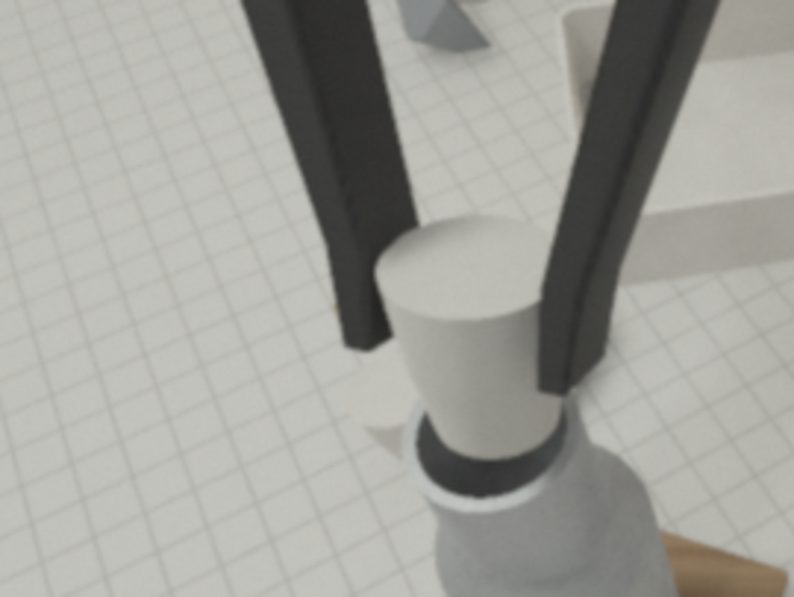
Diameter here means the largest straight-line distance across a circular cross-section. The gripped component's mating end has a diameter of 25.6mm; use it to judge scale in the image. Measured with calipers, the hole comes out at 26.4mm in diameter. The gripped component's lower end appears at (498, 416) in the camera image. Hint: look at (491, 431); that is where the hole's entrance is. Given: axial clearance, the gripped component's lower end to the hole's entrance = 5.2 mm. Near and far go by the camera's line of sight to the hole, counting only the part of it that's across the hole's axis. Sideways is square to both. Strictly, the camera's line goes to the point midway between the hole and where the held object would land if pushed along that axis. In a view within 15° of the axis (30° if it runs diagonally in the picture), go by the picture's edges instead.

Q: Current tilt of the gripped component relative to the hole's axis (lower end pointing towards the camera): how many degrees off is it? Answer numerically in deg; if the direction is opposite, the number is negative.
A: 11.9

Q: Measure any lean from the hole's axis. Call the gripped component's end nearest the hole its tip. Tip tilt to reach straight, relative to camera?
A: 11.9° away from the camera.

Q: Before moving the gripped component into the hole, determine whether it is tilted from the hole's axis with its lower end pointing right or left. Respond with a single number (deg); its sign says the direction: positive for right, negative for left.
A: -12.3

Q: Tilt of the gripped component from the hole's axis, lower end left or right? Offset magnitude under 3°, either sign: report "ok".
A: left

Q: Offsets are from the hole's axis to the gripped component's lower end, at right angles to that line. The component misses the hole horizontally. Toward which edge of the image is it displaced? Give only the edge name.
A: right

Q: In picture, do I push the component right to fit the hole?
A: No
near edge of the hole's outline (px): (521, 489)
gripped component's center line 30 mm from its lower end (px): (474, 270)
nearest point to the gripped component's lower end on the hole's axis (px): (483, 416)
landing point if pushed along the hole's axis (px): (506, 431)
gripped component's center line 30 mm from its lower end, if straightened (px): (445, 310)
